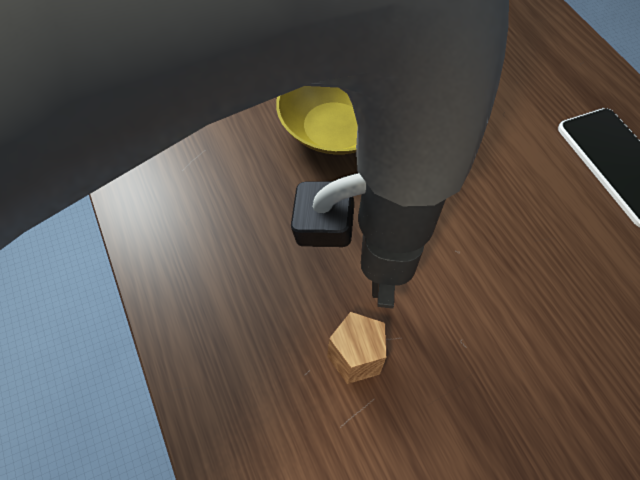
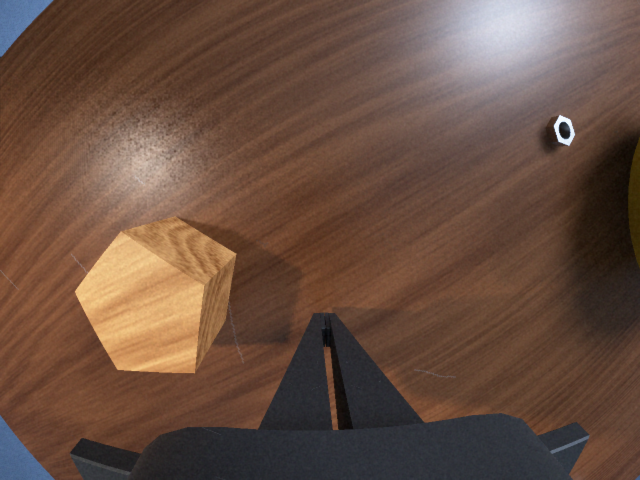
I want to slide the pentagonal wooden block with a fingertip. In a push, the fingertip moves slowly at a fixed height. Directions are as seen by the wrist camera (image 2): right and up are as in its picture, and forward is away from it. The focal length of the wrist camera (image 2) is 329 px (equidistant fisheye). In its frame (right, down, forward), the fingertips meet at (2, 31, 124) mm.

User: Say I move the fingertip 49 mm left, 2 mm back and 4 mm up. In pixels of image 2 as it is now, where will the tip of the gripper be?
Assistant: (198, 309)

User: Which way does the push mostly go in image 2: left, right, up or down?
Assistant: left

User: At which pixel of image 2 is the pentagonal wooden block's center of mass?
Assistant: (164, 292)

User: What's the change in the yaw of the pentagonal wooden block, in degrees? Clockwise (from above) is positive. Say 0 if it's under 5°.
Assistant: 9
